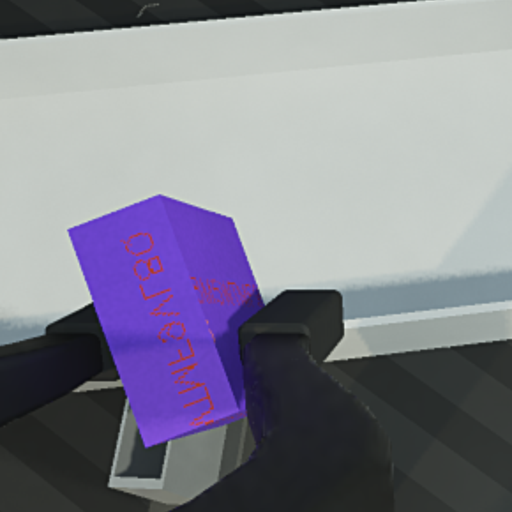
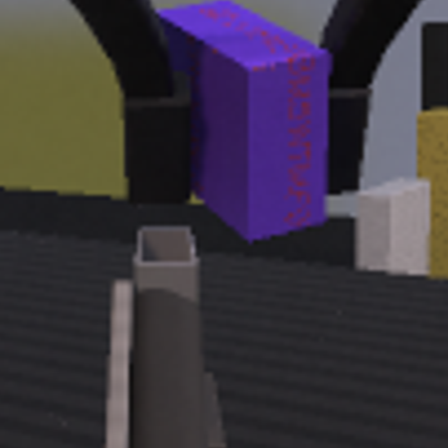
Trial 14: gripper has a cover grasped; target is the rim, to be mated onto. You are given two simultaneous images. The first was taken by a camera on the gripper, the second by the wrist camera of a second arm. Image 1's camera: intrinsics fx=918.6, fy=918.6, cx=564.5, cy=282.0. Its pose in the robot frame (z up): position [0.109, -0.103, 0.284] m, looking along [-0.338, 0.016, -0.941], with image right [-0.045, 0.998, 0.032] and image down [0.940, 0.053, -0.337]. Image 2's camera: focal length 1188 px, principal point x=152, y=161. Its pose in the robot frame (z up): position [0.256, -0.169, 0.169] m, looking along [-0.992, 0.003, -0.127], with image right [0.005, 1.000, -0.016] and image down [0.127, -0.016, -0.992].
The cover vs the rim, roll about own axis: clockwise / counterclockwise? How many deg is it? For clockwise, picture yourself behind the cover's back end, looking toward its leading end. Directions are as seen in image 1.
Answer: 24 degrees counterclockwise
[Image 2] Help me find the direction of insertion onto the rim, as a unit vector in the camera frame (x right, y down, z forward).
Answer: [0.02, 0.99, 0.13]
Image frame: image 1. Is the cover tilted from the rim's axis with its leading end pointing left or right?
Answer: Right
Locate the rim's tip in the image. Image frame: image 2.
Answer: x=165, y=245
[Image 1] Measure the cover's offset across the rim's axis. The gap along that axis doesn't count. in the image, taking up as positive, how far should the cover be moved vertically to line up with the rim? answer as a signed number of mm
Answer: -13 mm
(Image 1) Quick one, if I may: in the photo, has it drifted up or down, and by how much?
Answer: Up, 13 mm
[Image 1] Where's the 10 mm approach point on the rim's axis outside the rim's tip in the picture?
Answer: x=126, y=392
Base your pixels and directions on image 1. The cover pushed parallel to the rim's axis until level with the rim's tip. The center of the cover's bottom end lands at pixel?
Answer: x=238, y=331
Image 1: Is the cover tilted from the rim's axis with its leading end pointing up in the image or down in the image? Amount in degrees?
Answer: 17 degrees up
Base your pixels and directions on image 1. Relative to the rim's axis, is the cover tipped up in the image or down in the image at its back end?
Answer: Down
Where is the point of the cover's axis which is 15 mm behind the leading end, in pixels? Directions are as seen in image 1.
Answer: x=190, y=320
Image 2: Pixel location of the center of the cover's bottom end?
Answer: x=237, y=193
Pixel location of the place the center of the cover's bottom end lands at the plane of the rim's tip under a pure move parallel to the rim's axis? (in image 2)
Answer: x=237, y=227
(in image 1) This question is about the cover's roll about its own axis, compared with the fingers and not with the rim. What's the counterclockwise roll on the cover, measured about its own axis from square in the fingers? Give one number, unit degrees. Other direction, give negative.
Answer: 21
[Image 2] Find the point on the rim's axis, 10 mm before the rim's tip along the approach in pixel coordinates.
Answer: x=164, y=179
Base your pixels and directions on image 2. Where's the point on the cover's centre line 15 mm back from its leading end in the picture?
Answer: x=237, y=107
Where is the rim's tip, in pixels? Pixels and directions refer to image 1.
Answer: x=151, y=406
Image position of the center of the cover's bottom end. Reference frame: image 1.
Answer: x=228, y=321
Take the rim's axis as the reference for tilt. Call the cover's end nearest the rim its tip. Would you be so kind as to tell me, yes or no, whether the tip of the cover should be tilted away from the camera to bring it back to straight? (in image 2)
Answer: No
